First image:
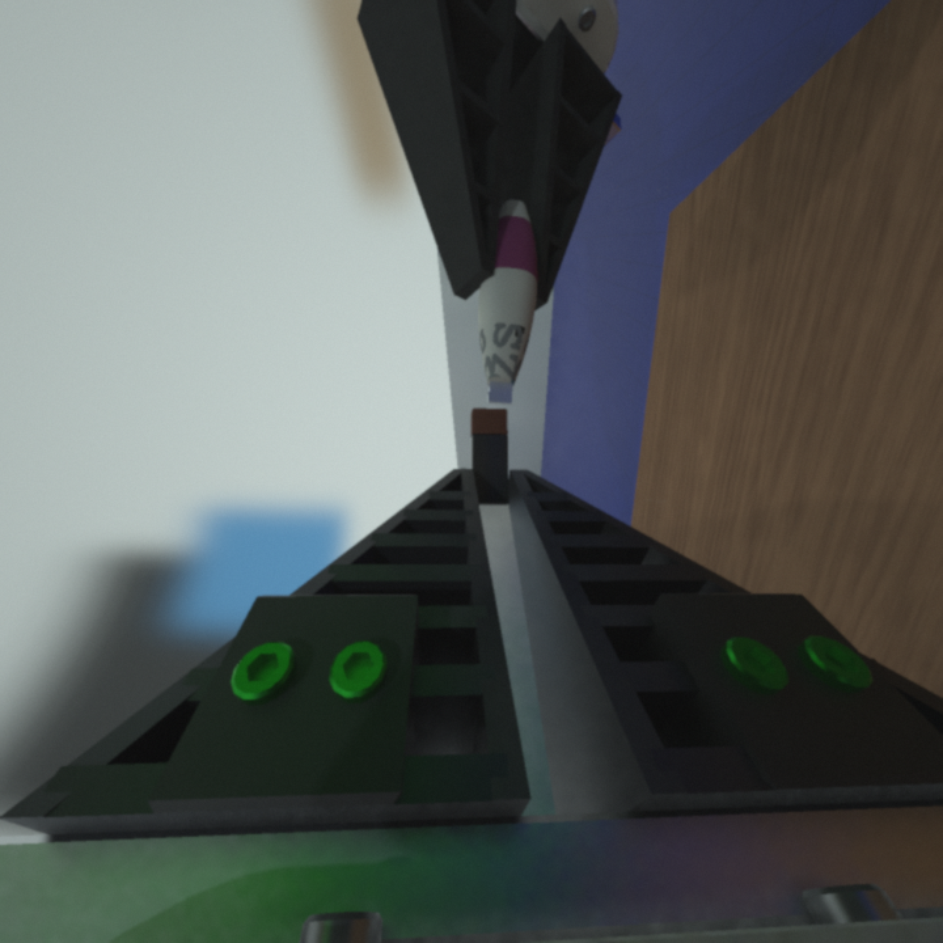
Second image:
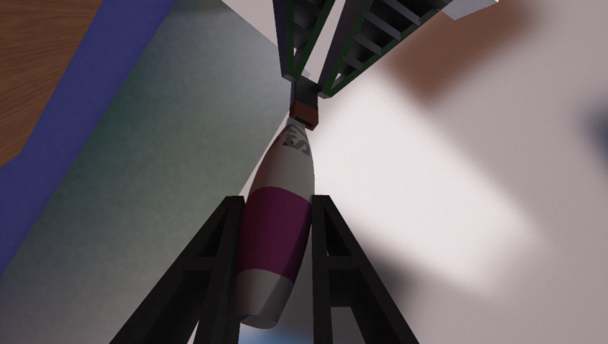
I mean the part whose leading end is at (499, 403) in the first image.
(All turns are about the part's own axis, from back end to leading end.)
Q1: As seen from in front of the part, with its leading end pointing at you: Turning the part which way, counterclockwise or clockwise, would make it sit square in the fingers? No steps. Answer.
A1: clockwise
